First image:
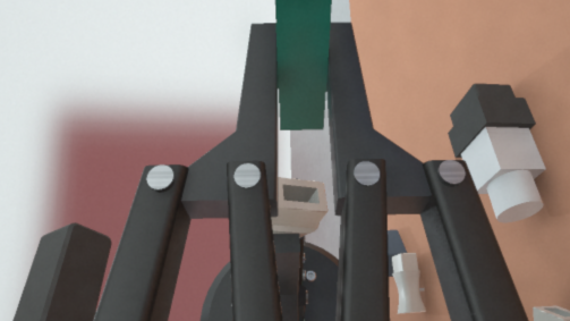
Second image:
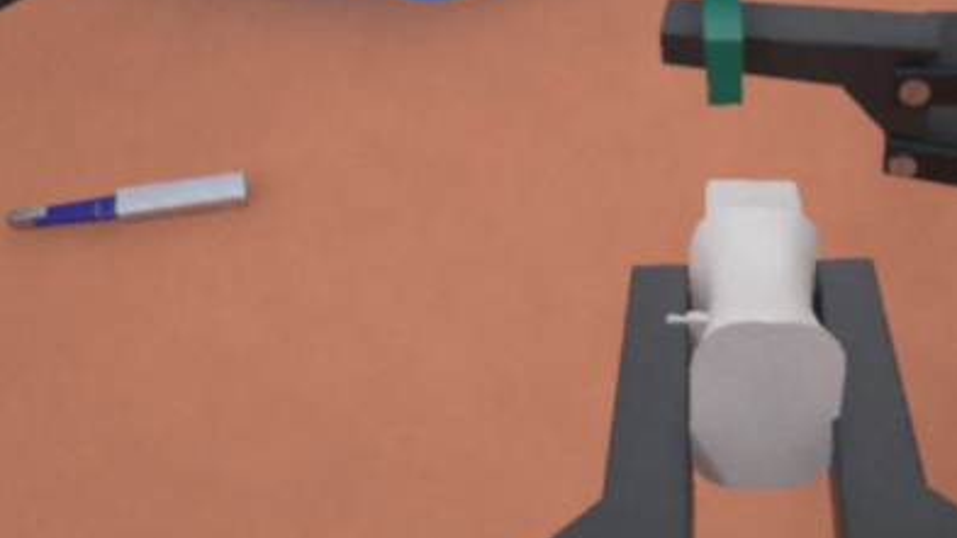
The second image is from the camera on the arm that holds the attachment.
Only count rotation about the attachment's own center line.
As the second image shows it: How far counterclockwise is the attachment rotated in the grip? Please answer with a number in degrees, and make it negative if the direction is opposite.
-4
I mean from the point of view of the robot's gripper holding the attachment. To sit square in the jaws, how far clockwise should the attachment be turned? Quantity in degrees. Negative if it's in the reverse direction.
-4
